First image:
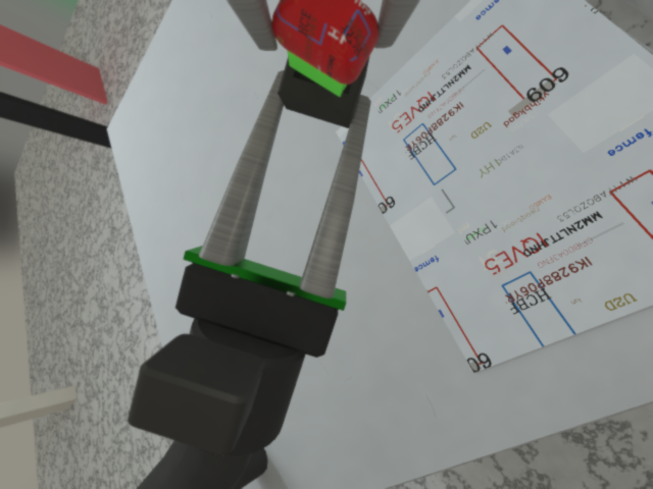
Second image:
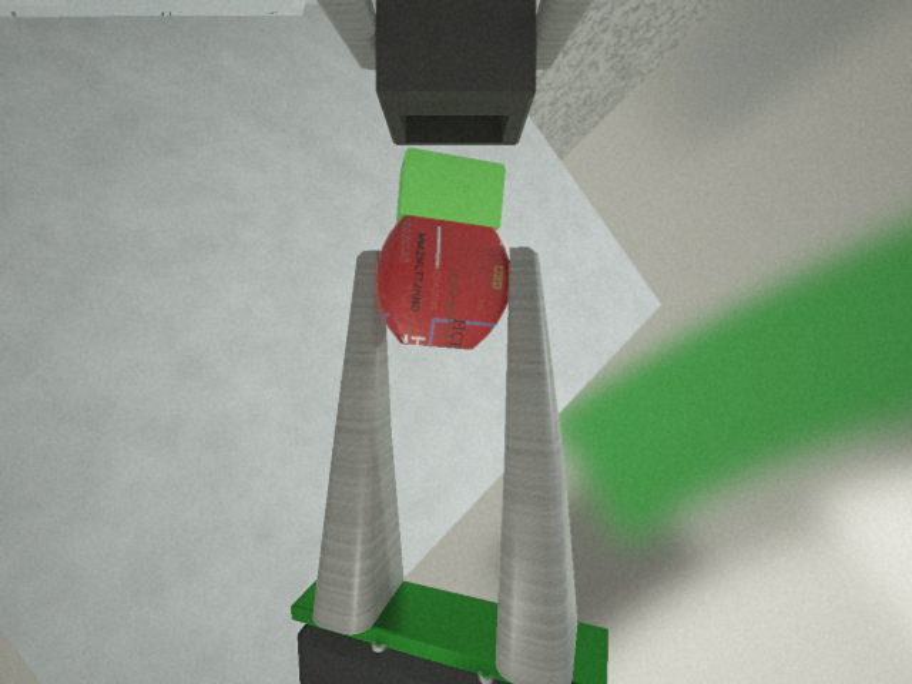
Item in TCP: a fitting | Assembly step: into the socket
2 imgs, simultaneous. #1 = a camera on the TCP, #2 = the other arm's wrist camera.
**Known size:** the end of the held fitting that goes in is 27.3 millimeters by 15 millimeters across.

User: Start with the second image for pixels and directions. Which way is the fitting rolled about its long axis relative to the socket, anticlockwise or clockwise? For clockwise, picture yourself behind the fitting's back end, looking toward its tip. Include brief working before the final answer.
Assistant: Across its tip, its midline runs from (405, 156) to (495, 172)
Matched to the socket, that would run from (405, 160) to (497, 168)
So it's rolled about 12° clockwise
Answer: clockwise
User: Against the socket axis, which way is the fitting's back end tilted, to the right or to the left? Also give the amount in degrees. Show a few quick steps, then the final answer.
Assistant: Tip at (451, 164)
50 mm back along its center line: (435, 341)
If it were straight, that would be at (451, 342)
The difference has a component of 15.8 px to the left
At about 3.52 px/mm, that's 15.8 / 3.52 = 4.5 mm
Its back end leans asin(4.5 / 50) = 5° that way, so its tip points to the right
Answer: left, 5 deg
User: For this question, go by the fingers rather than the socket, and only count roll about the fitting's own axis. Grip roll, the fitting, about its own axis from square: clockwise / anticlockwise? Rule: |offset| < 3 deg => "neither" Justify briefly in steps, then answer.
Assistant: Across its tip, its midline runs from (405, 156) to (495, 172)
Square in the fingers, that would run from (409, 166) to (496, 163)
So it's rolled about 31° clockwise
Answer: clockwise
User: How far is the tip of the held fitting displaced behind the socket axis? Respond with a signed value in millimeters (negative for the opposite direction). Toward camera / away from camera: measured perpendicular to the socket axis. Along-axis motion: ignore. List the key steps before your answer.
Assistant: The second image: tip at (451, 164), socket at (454, 129)
The first image: tip at (322, 68), socket at (325, 68)
Let g be the gap along the axis, d the offset away from the second image's camera, and s the offset to the right in the second image
s ≈ -0.7 mm
In the second image it looks 8.9 mm out along the axis: 0.92 g + 0.4 d = 8.9
In the first image it looks 0.3 mm out along the axis: 0.39 g + 0.84 d + 0.37 s = 0.3
Solving: g = 11.8 mm, d = -4.8 mm
Answer: -4.8
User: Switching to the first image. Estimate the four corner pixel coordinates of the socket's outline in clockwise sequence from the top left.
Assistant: (302, 42), (358, 59), (348, 94), (292, 77)
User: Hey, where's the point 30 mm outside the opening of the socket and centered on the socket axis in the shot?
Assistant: (322, 36)
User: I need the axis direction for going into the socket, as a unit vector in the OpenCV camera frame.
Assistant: [0.04, -0.11, 0.99]
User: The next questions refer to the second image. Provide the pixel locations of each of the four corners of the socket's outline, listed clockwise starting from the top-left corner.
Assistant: (399, 115), (509, 115), (502, 142), (406, 142)
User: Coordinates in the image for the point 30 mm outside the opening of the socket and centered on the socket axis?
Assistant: (454, 233)
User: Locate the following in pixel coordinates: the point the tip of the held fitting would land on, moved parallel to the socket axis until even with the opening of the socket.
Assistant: (451, 122)
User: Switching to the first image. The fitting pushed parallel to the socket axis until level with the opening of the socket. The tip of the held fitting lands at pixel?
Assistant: (324, 78)
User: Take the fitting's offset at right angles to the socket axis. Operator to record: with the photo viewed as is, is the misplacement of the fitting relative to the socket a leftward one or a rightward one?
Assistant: Leftward
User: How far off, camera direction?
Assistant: 4.7 mm too close to the camera.
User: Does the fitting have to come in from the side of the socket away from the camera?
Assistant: No
